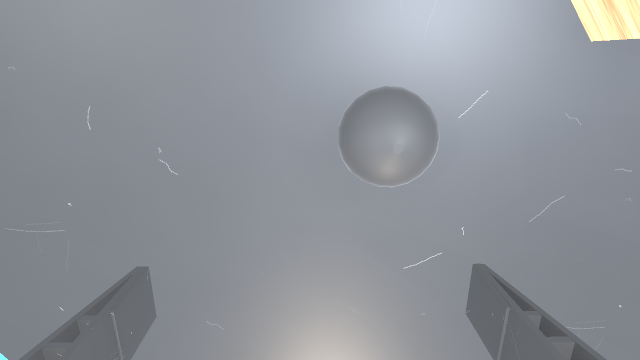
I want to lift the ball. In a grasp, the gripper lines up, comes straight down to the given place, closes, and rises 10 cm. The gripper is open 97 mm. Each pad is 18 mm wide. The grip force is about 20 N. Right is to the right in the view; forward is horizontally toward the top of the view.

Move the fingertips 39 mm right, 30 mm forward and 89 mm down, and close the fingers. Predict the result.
It's held firmly, and lifts cleanly.
